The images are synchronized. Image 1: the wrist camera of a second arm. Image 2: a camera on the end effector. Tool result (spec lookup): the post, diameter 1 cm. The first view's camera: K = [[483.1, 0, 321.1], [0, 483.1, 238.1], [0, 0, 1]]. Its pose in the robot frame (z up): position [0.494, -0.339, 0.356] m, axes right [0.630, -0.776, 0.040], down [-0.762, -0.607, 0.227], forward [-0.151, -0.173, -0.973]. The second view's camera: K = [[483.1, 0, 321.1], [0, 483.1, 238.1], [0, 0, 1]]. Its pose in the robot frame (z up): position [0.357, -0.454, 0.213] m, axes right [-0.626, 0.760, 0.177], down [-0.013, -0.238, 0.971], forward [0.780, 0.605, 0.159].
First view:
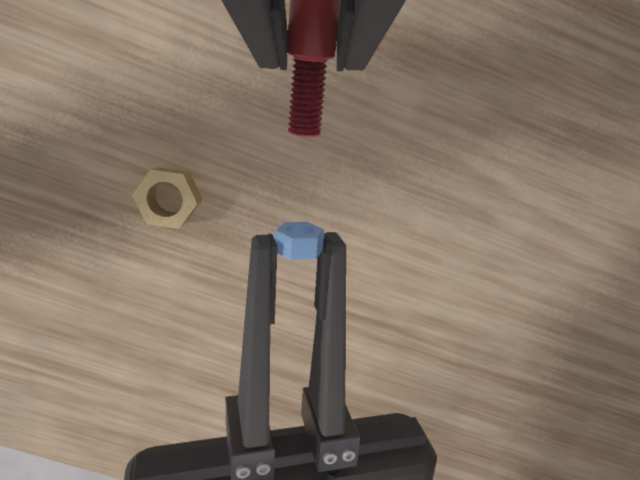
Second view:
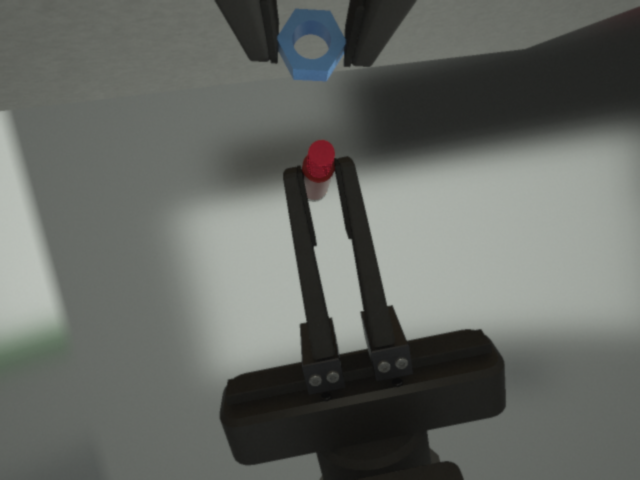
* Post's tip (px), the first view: (304, 133)
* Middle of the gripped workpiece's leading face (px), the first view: (300, 229)
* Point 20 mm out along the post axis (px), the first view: (298, 196)
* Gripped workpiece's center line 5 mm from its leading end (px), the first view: (299, 241)
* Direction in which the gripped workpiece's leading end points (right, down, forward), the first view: [0.08, -0.92, -0.38]
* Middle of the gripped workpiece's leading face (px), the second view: (310, 52)
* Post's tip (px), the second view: (321, 152)
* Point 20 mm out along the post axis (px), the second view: (325, 136)
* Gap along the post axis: 39.9 mm
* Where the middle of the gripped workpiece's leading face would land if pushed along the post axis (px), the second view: (307, 103)
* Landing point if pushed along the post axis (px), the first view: (309, 119)
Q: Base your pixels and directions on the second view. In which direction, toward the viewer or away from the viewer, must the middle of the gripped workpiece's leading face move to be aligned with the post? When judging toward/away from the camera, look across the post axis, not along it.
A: Toward
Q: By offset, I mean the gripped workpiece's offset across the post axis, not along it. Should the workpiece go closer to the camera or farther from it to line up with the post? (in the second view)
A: Closer
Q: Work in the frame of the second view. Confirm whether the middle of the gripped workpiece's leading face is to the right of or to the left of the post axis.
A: Left
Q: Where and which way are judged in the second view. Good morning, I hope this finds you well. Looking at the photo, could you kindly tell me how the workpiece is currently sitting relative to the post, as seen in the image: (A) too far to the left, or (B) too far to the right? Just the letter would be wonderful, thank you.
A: A
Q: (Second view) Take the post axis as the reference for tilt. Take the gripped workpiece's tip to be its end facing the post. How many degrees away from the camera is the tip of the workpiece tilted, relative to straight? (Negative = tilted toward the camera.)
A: 4°
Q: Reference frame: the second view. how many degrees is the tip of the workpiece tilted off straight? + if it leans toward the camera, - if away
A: -4°
